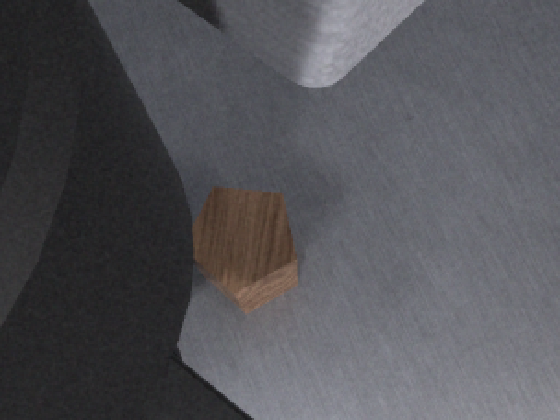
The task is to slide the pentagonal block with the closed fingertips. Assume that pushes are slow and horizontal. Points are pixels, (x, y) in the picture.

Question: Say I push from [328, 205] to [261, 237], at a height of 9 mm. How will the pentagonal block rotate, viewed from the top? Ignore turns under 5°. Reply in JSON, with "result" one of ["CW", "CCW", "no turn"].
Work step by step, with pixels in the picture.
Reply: In the picture, it goes mostly left.
The center of mass is at [247, 251]. Projected to the push's height, it's at [250, 258].
The push's line passes above the center of mass.
Pushing left, above the center of mass, turns it counterclockwise.
Answer: {"result": "CCW"}
